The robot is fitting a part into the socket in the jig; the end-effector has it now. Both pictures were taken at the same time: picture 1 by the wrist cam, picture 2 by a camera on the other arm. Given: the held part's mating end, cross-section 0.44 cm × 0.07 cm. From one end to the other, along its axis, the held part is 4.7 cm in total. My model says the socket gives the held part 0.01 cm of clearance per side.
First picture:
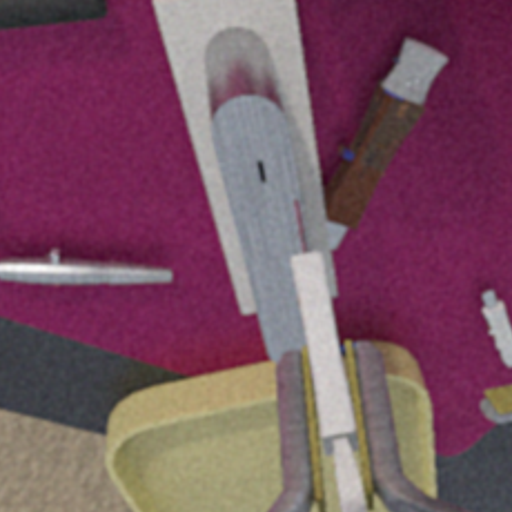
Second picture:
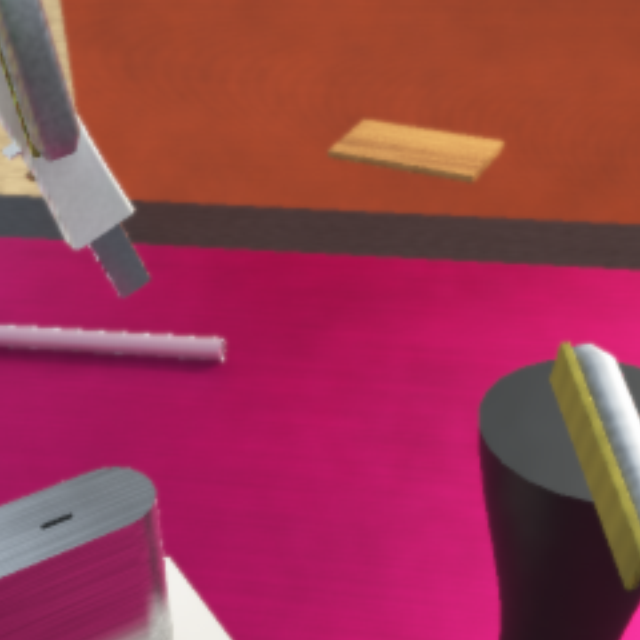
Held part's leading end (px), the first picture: x=297, y=208
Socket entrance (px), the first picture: x=262, y=172
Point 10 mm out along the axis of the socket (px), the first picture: x=267, y=203
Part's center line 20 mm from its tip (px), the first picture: x=322, y=343
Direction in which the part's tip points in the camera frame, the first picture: [-0.18, -0.90, 0.39]
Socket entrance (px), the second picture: x=56, y=521
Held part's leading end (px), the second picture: x=135, y=288
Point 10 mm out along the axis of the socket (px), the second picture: x=44, y=463
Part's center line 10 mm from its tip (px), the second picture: x=98, y=222
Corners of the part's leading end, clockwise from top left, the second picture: x=119, y=297, x=149, y=277, x=152, y=279, x=122, y=300
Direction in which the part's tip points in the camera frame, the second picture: [0.35, 0.64, 0.68]
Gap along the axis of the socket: 33.1 mm
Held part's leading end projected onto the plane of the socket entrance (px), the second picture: x=162, y=500
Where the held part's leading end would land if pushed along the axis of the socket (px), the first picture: x=270, y=93

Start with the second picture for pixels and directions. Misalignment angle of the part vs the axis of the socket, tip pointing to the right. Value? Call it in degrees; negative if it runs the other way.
19

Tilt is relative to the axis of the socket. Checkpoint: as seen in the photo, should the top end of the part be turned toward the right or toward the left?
right

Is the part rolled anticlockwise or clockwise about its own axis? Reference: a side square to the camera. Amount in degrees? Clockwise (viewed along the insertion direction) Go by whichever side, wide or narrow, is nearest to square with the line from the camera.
Can't tell exactly from this view: probably between 4 deg anticlockwise and 33 deg anticlockwise. A closer look or another angle would help.

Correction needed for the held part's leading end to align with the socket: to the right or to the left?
Left

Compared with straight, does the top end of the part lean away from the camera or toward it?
toward

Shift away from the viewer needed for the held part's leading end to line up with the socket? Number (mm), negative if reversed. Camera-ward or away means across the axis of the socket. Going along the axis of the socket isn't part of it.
-0.4

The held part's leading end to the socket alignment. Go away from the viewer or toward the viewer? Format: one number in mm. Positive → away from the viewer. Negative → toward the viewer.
-0.4
